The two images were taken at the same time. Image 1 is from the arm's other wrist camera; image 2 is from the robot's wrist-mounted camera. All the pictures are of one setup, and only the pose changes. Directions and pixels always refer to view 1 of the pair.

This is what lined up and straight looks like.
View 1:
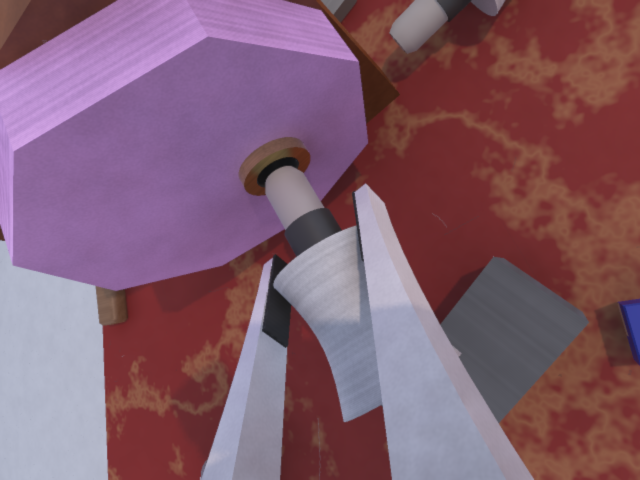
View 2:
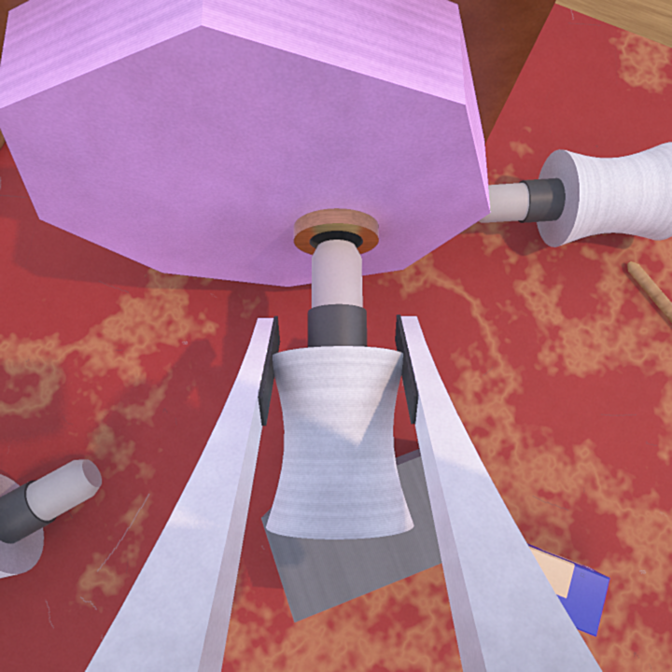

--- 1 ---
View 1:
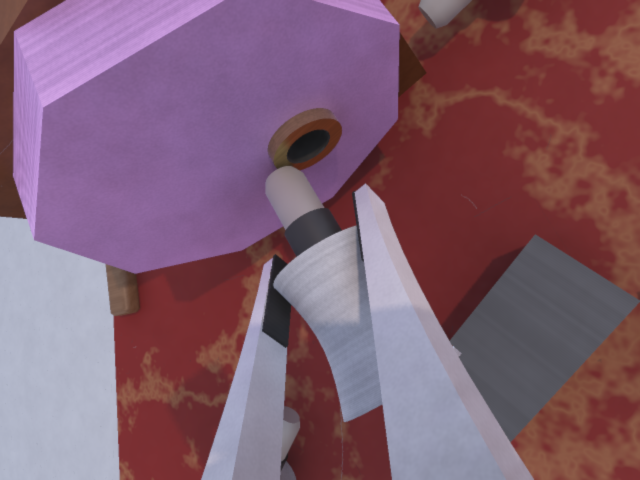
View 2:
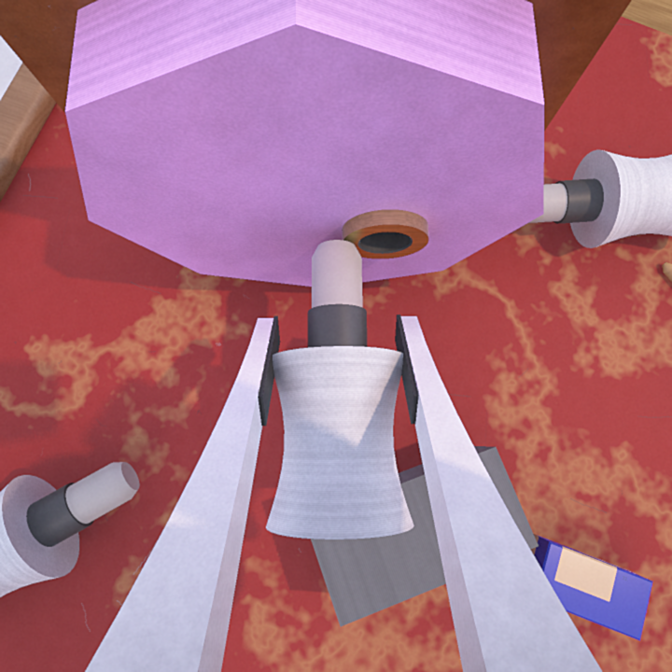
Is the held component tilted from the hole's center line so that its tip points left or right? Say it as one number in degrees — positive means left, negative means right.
0
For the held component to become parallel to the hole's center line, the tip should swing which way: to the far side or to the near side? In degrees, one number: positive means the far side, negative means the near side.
0
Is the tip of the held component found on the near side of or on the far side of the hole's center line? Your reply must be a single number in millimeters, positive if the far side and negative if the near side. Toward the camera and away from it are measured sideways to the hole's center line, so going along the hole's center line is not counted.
6.1

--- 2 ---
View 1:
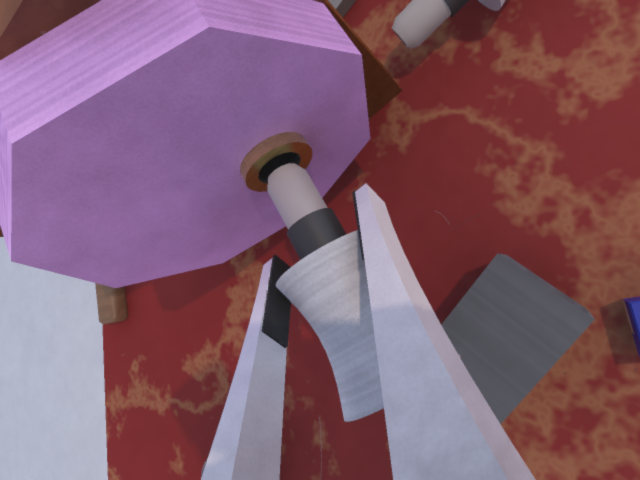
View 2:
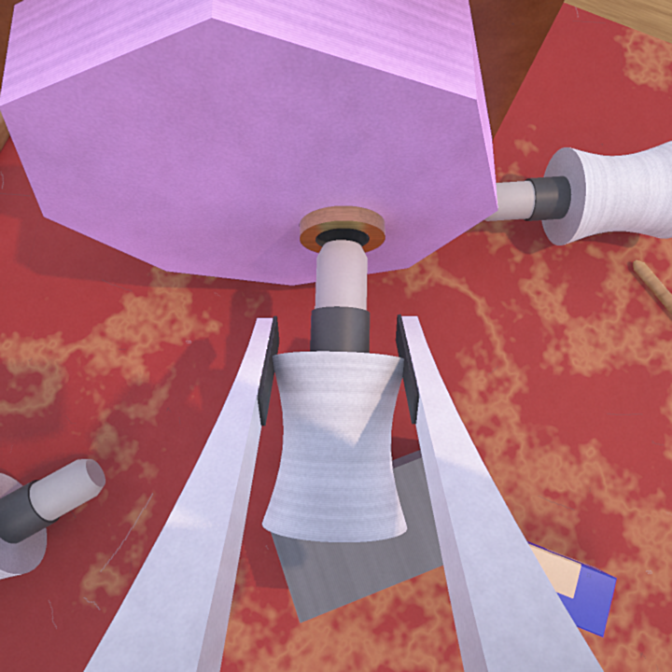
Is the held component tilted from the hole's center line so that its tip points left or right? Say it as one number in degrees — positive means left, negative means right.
-1
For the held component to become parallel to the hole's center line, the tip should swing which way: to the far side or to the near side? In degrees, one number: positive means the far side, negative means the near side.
4
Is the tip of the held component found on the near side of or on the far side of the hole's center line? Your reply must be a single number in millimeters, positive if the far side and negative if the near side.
0.0

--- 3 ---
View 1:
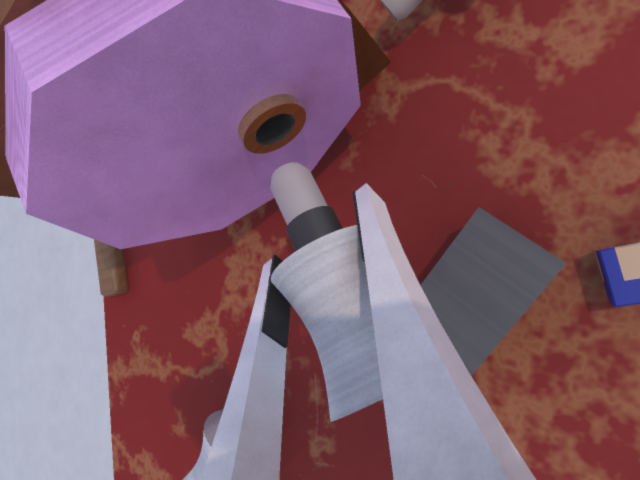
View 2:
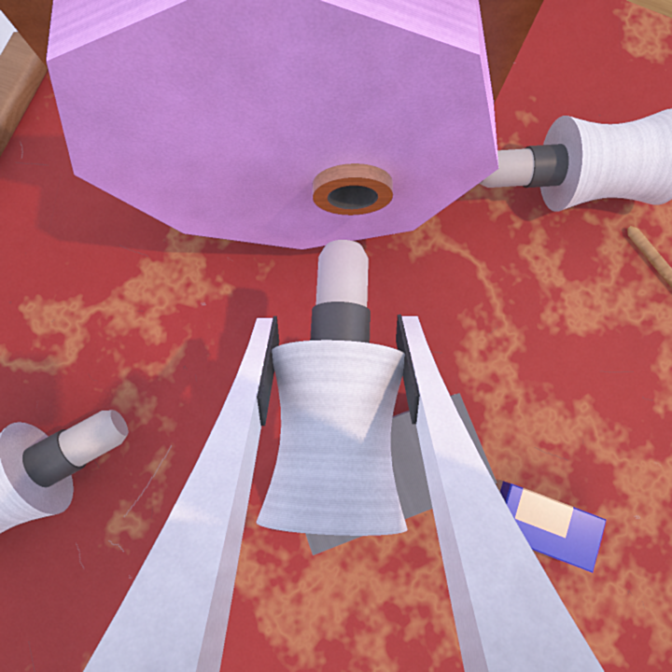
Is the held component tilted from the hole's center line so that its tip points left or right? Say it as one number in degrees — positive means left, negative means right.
-5
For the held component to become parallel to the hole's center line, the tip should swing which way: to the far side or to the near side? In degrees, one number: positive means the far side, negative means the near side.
-3
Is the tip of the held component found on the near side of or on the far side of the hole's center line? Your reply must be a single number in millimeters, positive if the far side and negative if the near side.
-3.0

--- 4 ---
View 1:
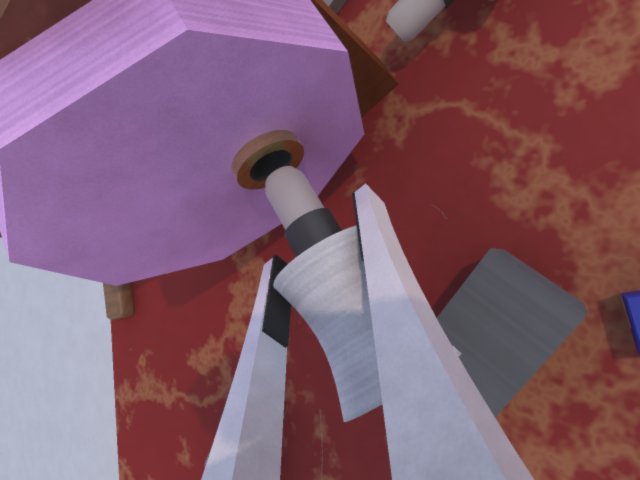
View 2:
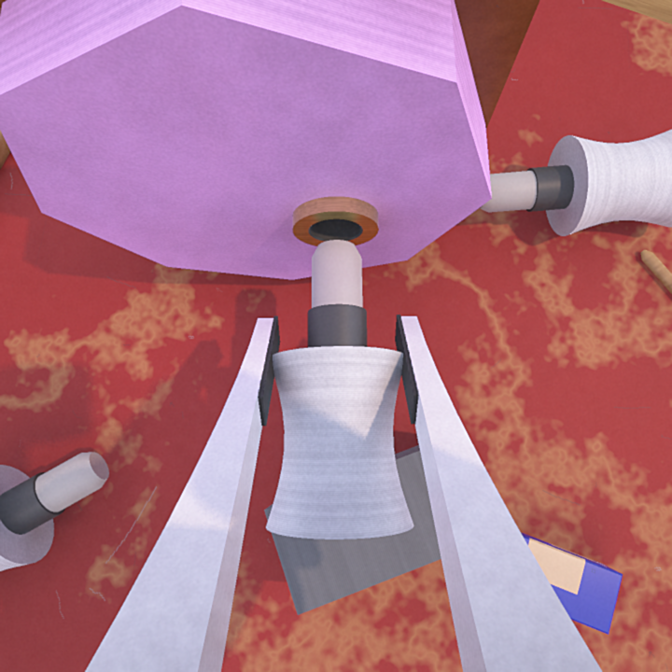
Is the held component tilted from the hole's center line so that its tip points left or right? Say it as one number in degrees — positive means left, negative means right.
0
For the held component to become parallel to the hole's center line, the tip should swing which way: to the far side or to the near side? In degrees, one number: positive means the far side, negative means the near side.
0
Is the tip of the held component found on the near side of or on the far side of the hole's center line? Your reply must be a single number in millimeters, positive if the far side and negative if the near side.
1.7
